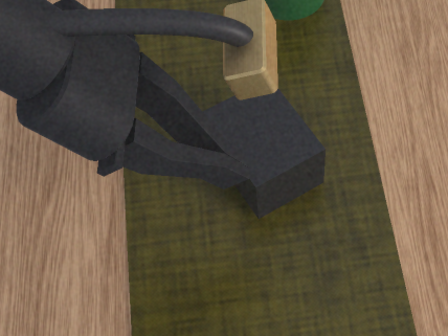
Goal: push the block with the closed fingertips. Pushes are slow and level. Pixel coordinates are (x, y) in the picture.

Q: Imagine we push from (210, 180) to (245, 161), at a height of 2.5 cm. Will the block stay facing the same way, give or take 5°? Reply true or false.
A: true
